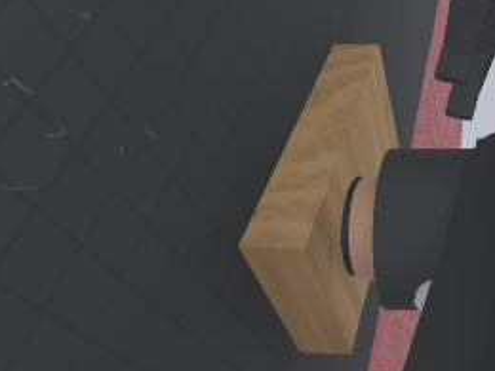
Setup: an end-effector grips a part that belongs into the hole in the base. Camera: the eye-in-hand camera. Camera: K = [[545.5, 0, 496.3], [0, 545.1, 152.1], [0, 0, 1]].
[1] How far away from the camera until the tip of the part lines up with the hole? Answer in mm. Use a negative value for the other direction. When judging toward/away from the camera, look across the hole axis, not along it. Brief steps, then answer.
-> Tip at [362, 227], hole at [357, 225]
Gap along the axis ≈ 11.6 mm
Pushed straight in, it lands at [319, 226]
Its miss has a component of 37.1 px toward the camera
Scale that way ≈ 1.09 px/mm
Offset = 37.1 / 1.09 = 34.0 mm
So: +34.0
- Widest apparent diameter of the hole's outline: 96 px
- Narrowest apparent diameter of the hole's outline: 28 px
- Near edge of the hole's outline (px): [342, 224]
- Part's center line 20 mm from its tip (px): [437, 227]
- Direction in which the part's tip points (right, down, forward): [-1.00, 0.00, 0.02]
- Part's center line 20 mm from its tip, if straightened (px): [437, 230]
